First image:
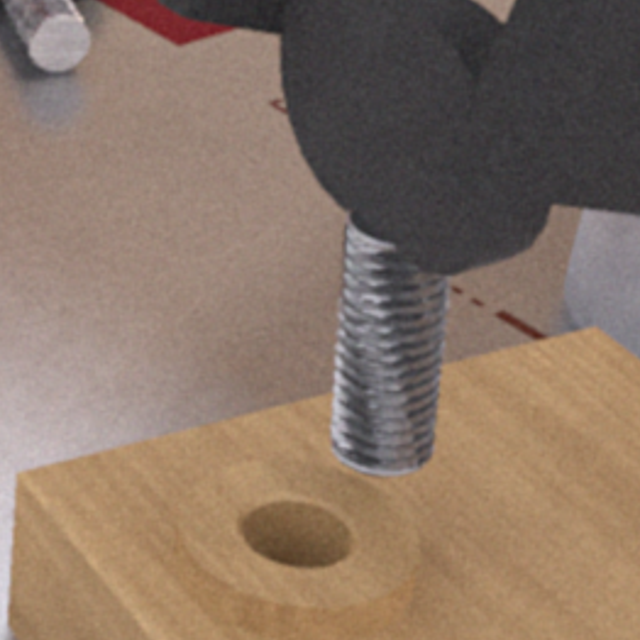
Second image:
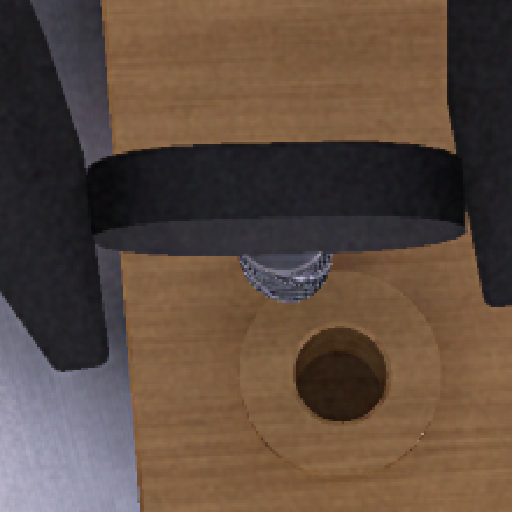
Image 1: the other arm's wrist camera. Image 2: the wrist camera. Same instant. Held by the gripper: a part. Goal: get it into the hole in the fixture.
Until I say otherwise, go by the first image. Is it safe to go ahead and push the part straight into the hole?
No. Tilt the part's top 4 degrees right and 2 degrees to the far side, pivoting on its leading end. Move the part 6 mm left and 12 mm to the near side. Then slide it straight in.

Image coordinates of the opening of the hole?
(297,530)

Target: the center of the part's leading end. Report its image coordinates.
(381,448)

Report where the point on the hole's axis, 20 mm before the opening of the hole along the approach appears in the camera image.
(324,351)

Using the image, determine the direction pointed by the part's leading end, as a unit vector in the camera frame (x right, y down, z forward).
[0.07, 0.85, 0.53]

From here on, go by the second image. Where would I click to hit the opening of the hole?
(340,374)

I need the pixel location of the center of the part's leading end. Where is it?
(286,256)

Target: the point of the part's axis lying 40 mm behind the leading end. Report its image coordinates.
(277,196)

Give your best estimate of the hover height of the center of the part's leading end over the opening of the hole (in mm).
3 mm

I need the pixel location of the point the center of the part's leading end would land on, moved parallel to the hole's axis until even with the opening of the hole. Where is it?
(287,261)

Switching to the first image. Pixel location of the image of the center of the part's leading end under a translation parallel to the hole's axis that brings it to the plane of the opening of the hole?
(377,470)
